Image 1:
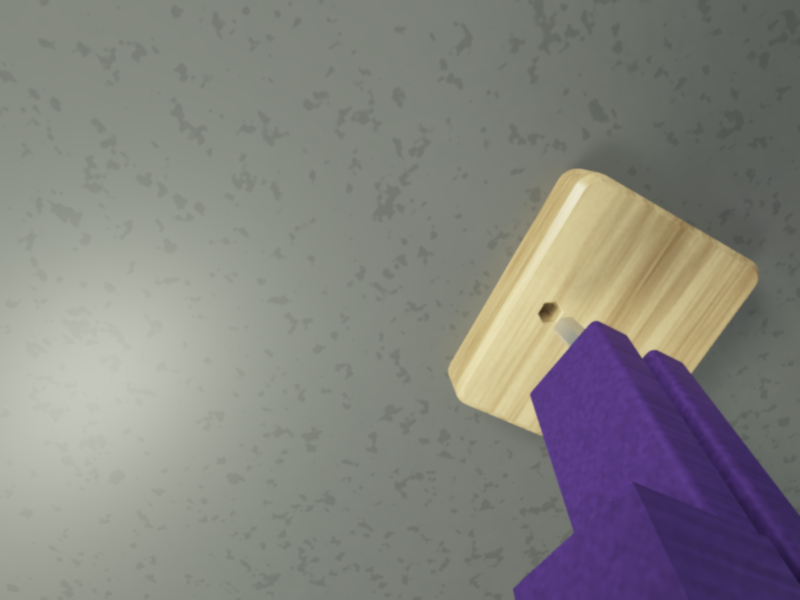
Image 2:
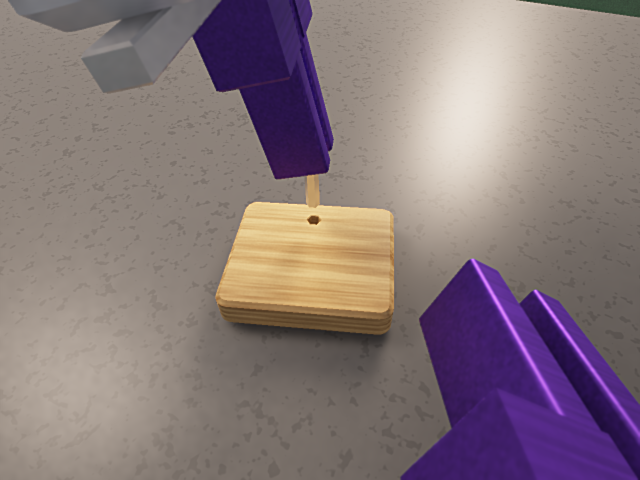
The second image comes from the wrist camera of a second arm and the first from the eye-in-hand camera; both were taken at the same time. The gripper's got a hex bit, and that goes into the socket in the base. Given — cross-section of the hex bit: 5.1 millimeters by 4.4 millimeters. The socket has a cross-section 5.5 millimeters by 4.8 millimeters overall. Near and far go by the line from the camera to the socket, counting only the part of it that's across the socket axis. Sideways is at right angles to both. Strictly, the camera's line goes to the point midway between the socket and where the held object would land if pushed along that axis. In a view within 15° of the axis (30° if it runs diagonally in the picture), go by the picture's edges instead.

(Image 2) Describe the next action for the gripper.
It's lined up and straight, so guide it straight in.
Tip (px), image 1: [564, 326]
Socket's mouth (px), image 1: [550, 312]
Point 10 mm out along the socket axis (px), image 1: [568, 329]
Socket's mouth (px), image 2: [314, 219]
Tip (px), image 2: [313, 204]
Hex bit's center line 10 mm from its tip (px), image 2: [311, 183]
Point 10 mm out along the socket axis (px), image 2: [312, 200]
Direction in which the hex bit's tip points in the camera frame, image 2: [0.03, 0.68, 0.73]
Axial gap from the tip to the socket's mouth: 8.0 mm
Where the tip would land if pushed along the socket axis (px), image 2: [313, 219]
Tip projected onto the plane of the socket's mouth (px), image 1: [550, 312]
